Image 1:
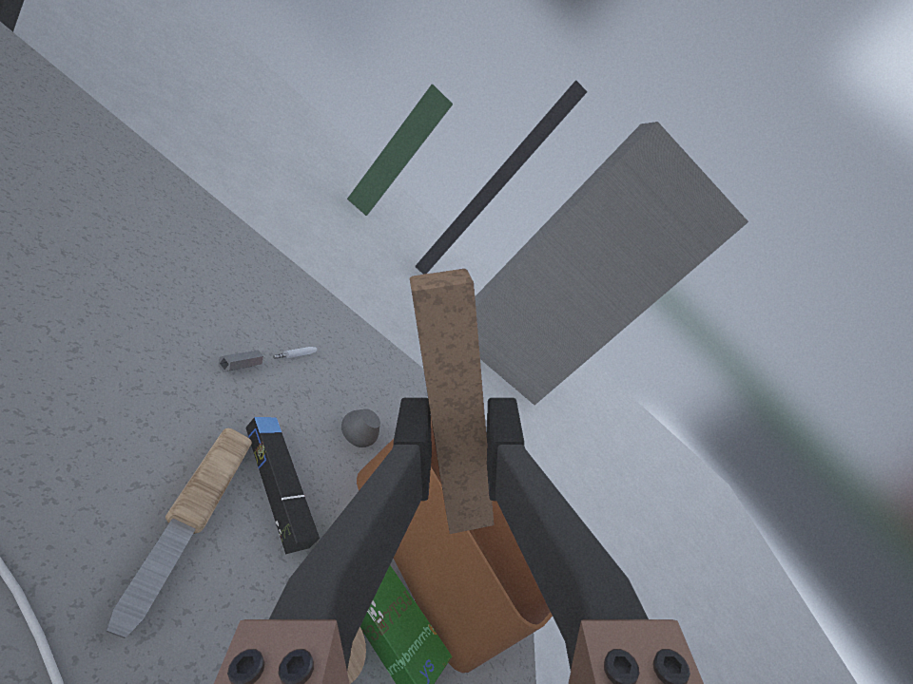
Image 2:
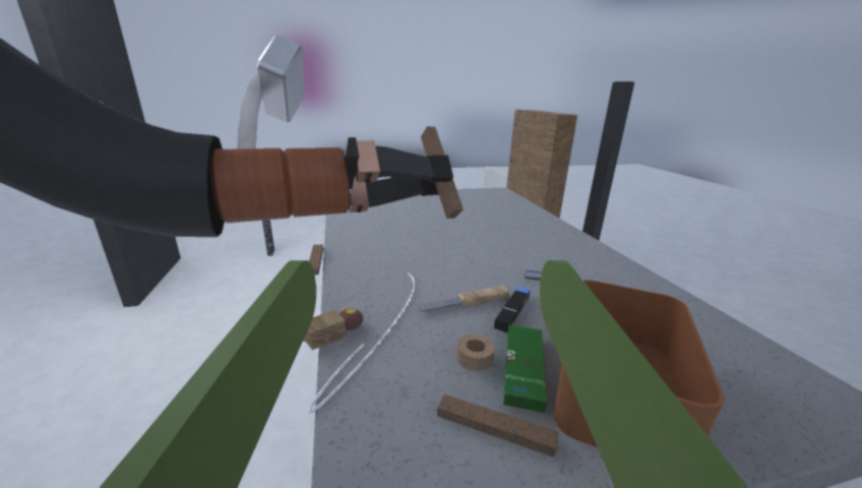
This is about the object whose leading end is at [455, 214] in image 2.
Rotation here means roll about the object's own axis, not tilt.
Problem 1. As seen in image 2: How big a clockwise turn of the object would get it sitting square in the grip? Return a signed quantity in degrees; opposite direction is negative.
-9
